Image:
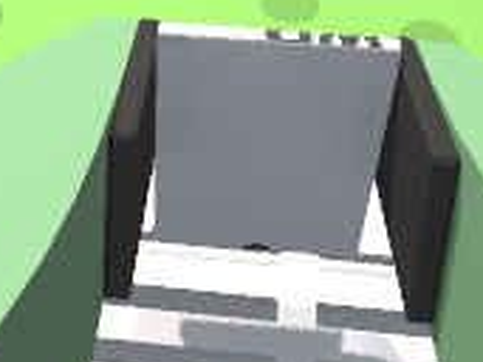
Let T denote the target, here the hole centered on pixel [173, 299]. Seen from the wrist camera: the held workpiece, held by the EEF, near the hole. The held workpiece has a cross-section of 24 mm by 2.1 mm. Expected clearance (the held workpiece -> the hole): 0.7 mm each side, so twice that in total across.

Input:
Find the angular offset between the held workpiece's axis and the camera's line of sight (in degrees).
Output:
39.8 degrees
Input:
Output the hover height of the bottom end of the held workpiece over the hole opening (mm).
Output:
7.3 mm
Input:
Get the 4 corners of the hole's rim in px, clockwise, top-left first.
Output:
(72, 276), (278, 298), (277, 322), (67, 300)
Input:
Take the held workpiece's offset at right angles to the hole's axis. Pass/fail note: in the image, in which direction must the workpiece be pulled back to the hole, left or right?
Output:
Left
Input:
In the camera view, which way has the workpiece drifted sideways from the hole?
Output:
To the right
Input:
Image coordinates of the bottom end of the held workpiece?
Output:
(254, 243)
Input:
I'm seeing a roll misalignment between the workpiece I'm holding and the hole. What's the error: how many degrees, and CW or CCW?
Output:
1.7° CCW
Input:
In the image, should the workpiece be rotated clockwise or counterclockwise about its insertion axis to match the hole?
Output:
clockwise
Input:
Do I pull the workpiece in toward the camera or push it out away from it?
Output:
Pull it in toward the camera, 3.8 mm.
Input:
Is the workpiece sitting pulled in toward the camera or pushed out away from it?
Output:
Pushed out away from the camera, 3.8 mm.
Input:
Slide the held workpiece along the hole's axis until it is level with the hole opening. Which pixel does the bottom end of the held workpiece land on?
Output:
(250, 279)
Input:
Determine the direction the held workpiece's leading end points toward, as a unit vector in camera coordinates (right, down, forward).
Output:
[-0.03, 0.74, 0.67]
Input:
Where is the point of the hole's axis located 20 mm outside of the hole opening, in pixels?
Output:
(177, 193)
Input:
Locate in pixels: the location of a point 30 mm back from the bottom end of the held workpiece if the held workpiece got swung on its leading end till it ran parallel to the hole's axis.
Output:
(277, 60)
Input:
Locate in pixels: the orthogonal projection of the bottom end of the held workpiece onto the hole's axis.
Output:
(174, 263)
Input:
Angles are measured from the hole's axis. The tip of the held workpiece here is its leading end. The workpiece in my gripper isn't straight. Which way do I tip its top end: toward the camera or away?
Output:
Toward the camera.
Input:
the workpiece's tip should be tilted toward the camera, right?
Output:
no
